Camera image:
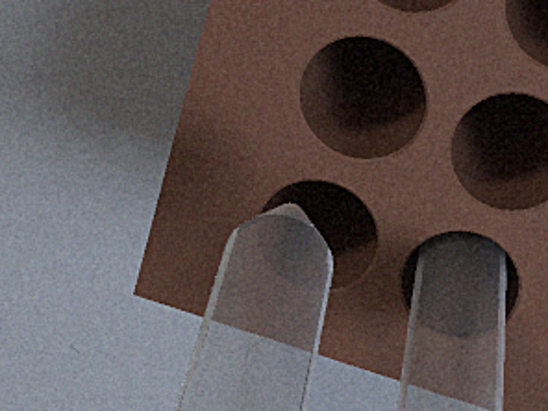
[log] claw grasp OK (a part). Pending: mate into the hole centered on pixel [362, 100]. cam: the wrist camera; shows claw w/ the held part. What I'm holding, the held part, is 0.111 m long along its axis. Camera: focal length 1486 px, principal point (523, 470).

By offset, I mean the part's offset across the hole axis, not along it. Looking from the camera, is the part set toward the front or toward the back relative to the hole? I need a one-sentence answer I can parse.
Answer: It is set toward the back.

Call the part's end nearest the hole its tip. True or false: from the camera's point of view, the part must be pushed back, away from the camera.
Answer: False

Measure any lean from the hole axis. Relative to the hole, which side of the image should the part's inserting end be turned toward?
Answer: Right

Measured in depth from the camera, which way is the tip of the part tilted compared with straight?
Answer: Toward the camera

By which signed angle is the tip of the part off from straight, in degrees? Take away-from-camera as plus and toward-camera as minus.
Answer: -5°

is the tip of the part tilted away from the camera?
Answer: no

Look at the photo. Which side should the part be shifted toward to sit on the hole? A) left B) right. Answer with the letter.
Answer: B
